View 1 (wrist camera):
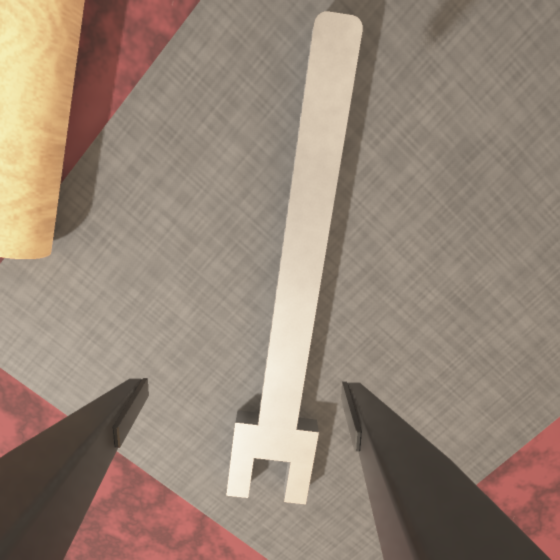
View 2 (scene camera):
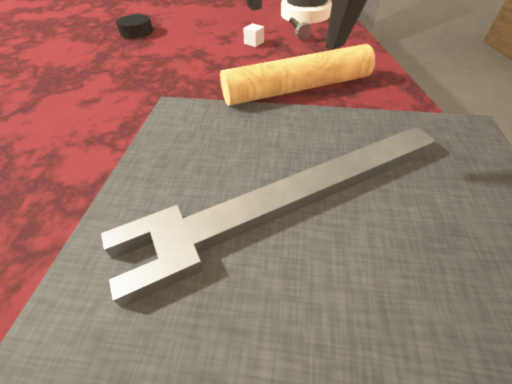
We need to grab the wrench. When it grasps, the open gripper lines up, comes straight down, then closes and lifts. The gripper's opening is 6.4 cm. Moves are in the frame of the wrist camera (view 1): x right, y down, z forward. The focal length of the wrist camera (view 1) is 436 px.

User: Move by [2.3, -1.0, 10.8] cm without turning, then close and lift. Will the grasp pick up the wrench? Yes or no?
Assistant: No

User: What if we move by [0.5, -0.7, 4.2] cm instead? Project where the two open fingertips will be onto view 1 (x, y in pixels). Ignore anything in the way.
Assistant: [190, 345] and [339, 348]

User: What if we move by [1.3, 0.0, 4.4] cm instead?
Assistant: [210, 361] and [357, 364]

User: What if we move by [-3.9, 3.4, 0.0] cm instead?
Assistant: [29, 487] and [222, 490]

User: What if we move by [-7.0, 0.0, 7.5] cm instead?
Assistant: [55, 350] and [182, 352]

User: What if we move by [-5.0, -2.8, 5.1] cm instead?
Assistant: [71, 296] and [213, 299]

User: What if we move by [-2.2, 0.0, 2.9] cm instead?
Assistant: [114, 368] and [275, 371]

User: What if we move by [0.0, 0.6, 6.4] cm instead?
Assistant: [188, 365] and [322, 367]
